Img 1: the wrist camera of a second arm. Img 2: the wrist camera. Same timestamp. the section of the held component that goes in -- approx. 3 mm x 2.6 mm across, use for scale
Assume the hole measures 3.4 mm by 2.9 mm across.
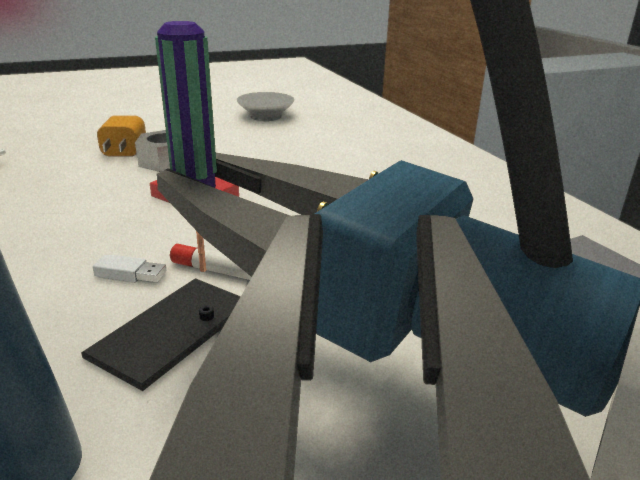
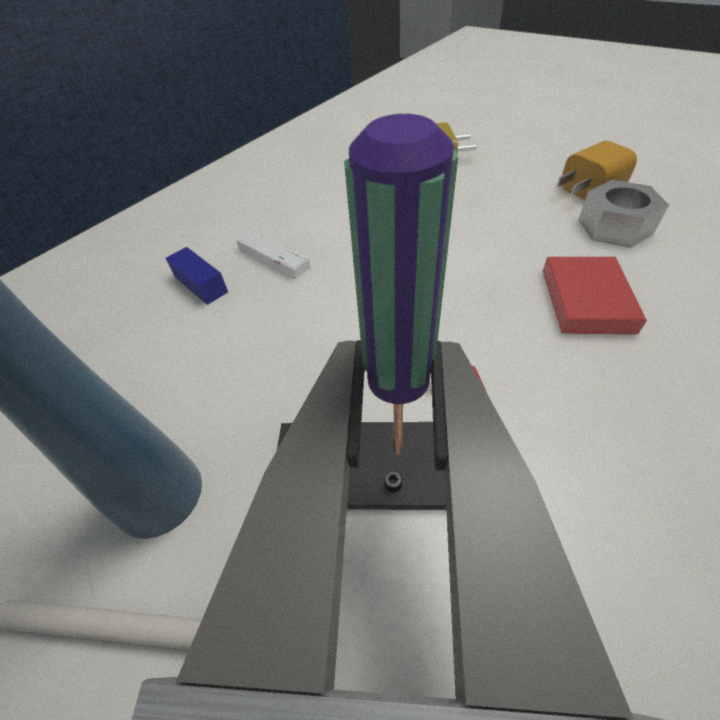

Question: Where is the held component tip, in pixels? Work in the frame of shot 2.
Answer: [397, 451]
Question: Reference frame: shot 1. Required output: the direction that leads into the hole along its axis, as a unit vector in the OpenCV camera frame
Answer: [-0.02, 0.88, 0.48]
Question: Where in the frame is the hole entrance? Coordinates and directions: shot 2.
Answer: [393, 479]
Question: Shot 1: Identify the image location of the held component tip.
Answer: [203, 270]
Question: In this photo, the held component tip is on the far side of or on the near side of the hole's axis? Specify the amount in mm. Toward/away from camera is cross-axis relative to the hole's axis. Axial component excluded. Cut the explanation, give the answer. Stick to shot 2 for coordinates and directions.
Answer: 1.4 mm to the far side
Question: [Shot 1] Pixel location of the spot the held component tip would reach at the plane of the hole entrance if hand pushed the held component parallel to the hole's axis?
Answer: [206, 306]
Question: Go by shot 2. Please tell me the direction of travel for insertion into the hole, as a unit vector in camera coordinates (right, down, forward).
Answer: [0.06, 0.64, 0.77]
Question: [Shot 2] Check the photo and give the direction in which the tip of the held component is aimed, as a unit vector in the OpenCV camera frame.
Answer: [0.06, 0.64, 0.77]
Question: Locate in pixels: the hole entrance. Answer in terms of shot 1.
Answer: [206, 308]
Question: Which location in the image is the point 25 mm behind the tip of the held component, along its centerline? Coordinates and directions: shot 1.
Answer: [198, 222]
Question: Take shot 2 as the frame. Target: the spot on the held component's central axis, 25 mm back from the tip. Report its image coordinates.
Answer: [398, 412]
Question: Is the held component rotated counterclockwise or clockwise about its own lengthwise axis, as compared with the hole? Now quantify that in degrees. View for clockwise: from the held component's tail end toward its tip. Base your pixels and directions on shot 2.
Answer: Hard to tell from this view: probably between 26° clockwise and 6° counterclockwise. I'd look again from closer, or from another side.
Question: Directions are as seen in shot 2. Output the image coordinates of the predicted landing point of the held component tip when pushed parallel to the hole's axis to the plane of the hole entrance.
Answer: [397, 475]
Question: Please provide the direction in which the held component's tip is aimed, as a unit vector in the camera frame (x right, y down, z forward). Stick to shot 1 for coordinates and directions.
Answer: [-0.02, 0.88, 0.48]
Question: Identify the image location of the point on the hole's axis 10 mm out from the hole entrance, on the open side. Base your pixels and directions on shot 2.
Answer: [393, 467]
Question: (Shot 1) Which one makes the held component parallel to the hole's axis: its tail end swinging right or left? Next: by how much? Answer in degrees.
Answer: 0°
